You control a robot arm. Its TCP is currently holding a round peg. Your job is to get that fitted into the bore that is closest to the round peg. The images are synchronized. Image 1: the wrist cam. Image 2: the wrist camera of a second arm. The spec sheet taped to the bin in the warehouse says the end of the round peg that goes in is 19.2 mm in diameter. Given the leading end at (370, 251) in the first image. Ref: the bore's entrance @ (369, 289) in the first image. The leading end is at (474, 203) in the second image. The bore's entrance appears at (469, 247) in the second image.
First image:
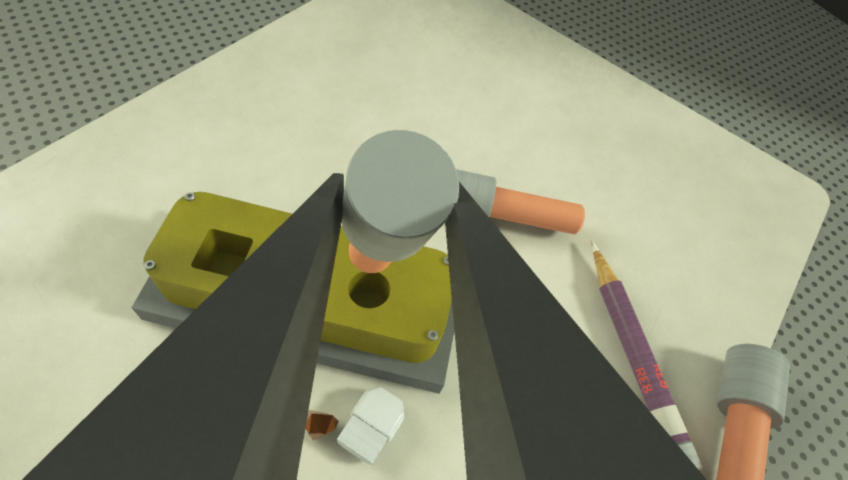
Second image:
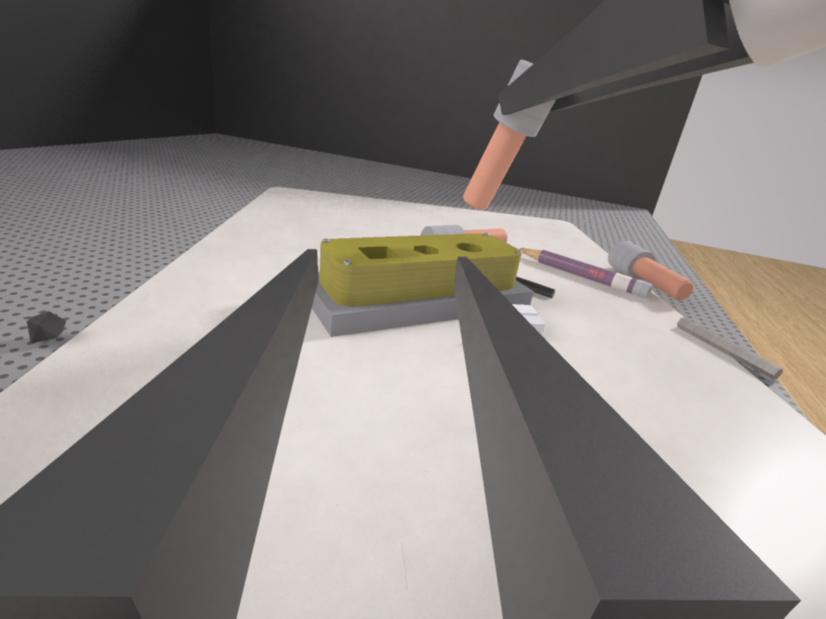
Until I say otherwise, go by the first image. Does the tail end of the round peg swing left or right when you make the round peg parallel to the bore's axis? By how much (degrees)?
left, 4 degrees

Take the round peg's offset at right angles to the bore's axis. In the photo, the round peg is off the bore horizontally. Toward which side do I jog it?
The right side

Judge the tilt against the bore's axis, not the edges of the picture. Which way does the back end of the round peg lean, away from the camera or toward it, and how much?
Toward the camera, 18 degrees.
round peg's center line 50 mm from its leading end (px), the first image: (384, 222)
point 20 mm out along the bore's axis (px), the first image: (371, 269)
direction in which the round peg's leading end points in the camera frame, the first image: [-0.19, 0.22, 0.96]
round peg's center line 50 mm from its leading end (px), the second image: (508, 137)
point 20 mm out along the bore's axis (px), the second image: (473, 221)
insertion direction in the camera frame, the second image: [-0.12, 0.89, 0.44]
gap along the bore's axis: 32 mm
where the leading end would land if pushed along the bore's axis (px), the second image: (466, 246)
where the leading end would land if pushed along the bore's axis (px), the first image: (368, 285)

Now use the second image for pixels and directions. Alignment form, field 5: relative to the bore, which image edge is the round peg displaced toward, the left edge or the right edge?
Left edge

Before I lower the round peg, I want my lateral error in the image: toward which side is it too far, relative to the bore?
The left.
